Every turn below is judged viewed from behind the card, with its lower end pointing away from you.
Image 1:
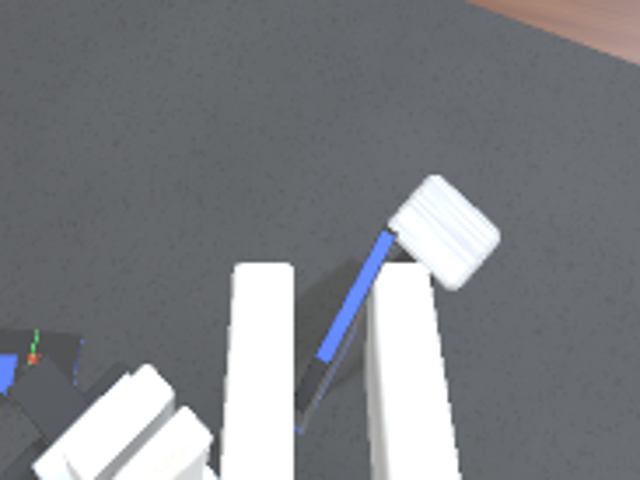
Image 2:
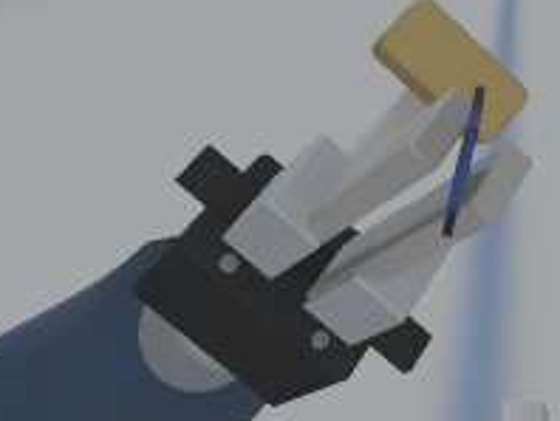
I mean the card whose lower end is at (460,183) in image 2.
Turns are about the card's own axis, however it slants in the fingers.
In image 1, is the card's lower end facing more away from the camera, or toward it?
away
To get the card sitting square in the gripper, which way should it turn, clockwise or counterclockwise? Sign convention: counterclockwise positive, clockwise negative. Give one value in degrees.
30
